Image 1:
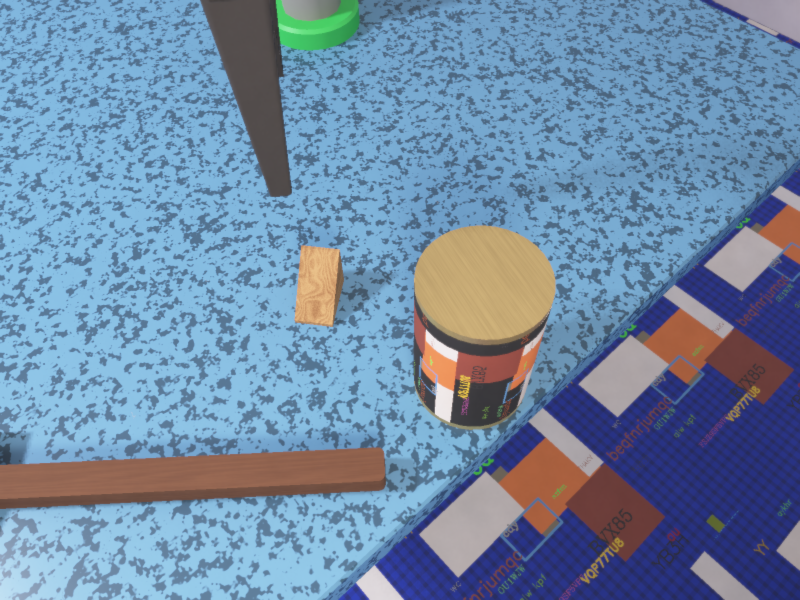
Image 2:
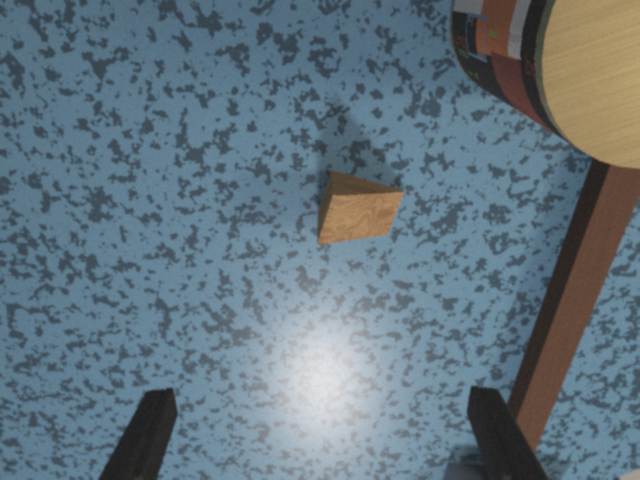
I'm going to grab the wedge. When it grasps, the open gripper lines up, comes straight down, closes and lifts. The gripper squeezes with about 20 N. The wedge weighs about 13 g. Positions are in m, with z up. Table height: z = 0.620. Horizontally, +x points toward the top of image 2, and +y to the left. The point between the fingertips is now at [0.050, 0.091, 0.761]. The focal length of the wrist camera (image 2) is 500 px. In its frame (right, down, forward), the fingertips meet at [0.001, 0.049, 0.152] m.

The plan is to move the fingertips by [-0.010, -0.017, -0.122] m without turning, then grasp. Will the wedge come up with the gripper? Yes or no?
No

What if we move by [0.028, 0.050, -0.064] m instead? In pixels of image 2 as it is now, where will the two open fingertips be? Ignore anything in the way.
[81, 226] and [307, 224]

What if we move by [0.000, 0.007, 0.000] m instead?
[152, 400] and [444, 398]

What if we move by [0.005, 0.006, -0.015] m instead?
[168, 354] and [440, 353]

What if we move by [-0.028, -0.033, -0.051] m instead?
[295, 361] and [506, 360]

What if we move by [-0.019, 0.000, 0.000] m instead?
[183, 444] and [460, 442]

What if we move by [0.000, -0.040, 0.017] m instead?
[304, 446] and [629, 444]
